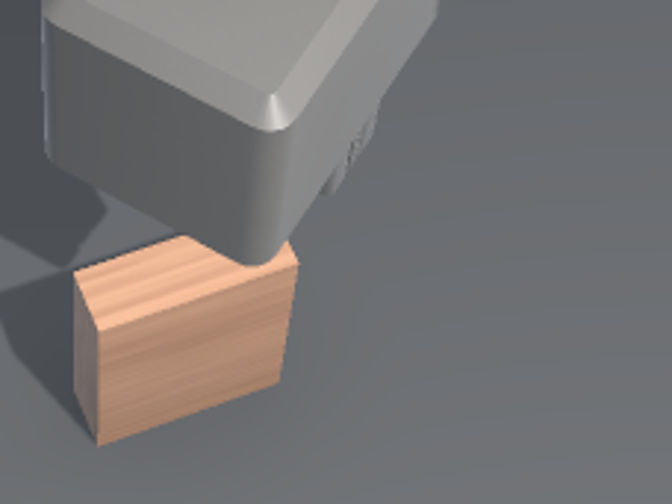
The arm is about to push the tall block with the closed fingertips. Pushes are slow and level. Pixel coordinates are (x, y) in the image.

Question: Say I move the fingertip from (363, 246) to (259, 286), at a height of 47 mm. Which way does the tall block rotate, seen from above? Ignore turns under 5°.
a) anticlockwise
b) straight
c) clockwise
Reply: b
